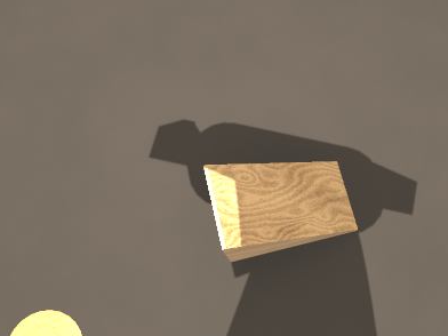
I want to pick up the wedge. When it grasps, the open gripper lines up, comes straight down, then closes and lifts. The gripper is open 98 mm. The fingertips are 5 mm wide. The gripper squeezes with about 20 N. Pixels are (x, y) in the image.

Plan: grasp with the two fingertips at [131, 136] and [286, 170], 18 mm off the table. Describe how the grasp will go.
A finger hits the wedge on the way in.
